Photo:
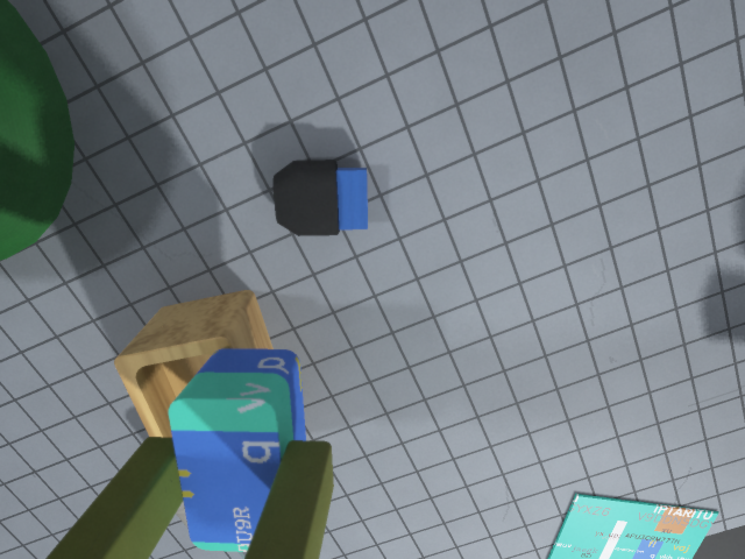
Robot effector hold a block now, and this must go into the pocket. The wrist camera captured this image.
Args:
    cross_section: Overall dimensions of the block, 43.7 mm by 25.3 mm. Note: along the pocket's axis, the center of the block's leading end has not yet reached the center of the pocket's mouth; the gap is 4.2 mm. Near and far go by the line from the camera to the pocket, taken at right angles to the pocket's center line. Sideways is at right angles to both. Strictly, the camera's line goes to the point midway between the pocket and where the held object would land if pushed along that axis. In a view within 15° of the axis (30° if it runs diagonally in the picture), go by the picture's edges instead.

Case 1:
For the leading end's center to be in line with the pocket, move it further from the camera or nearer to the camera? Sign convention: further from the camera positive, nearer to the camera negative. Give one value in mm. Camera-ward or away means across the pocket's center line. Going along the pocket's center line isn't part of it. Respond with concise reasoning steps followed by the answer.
Leading end at [261, 417], pocket at [200, 422]
Gap along the axis ≈ 4.2 mm
Pushed straight in, it lands at [264, 408]
Its miss has a component of 33.9 px nearer to the camera
Scale that way ≈ 2.71 px/mm
Offset = 33.9 / 2.71 = 12.5 mm
=> 12.5
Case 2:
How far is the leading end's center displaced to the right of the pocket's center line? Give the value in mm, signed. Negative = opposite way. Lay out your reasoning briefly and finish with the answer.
Leading end at [261, 417], pocket at [200, 422]
Gap along the axis ≈ 4.2 mm
Pushed straight in, it lands at [264, 408]
Its miss has a component of 54.0 px to the right
Scale that way ≈ 3.4 px/mm
Offset = 54.0 / 3.4 = 15.9 mm
=> 15.9
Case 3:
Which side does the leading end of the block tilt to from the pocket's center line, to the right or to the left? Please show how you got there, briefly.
Leading end at [261, 417]
20 mm back along its center line: [238, 463]
If it were straight, that would be at [245, 469]
The difference has a component of 8.2 px to the left
At about 4.03 px/mm, that's 8.2 / 4.03 = 2.0 mm
Its tail end leans asin(2.0 / 20) = 6° that way, so its leading end points to the right
=> Right
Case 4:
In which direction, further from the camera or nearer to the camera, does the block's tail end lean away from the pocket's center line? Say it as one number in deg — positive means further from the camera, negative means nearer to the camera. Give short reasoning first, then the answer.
If it were straight, the block would be seen about 40° from end-on
It's seen about 37° from end-on
Its tail end leans 40 - 37 = 3° nearer to the camera, so its leading end points further from the camera
=> -3
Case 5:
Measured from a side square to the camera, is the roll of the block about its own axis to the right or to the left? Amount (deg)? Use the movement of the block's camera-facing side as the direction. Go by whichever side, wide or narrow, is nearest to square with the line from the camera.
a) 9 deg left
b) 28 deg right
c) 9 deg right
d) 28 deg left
d
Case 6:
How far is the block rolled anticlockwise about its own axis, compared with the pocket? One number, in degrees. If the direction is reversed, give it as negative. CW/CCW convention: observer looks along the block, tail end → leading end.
-11
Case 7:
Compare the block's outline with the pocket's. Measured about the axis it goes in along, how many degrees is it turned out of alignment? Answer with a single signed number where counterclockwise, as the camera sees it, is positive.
-11 degrees
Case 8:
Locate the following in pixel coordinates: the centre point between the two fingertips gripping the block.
[239, 463]
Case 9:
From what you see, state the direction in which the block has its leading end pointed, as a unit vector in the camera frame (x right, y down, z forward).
[0.07, -0.30, 0.95]
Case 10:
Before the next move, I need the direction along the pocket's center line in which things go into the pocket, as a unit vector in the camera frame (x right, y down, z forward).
[0.00, -0.38, 0.92]
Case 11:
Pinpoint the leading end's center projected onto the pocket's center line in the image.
[195, 431]
